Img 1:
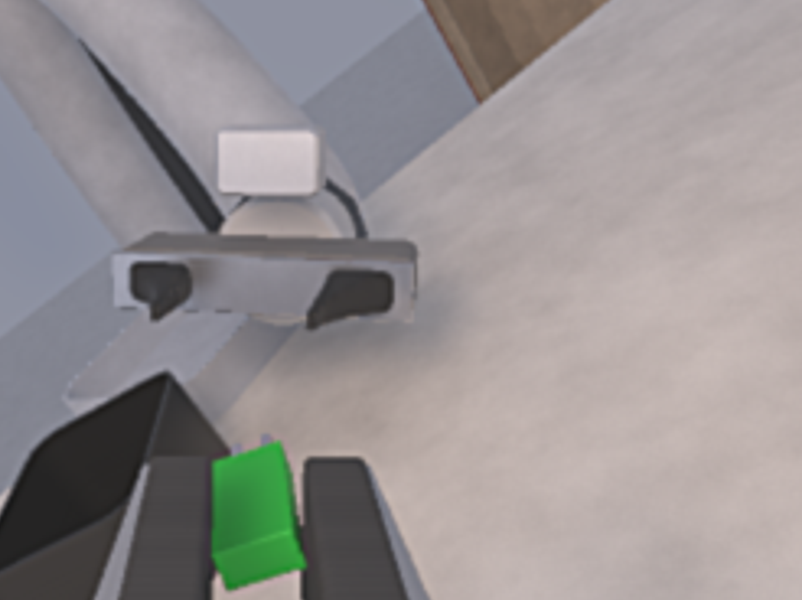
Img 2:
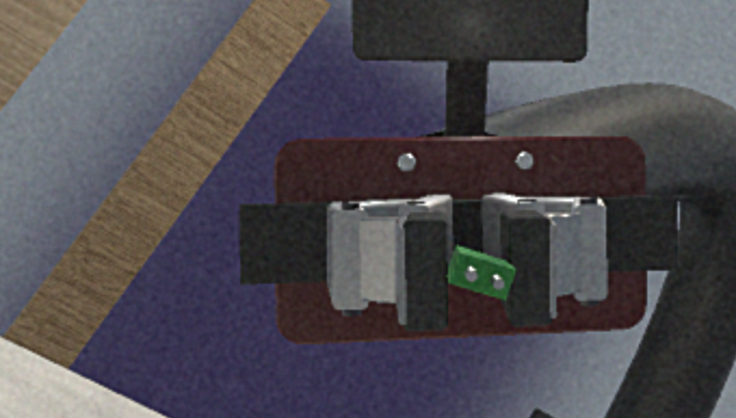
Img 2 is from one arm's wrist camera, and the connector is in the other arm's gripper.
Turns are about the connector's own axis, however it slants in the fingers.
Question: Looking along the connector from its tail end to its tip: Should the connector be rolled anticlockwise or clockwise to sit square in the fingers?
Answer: Clockwise
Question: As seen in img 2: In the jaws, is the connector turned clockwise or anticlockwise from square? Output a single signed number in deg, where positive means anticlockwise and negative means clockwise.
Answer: -19
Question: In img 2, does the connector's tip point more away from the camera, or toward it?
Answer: Toward
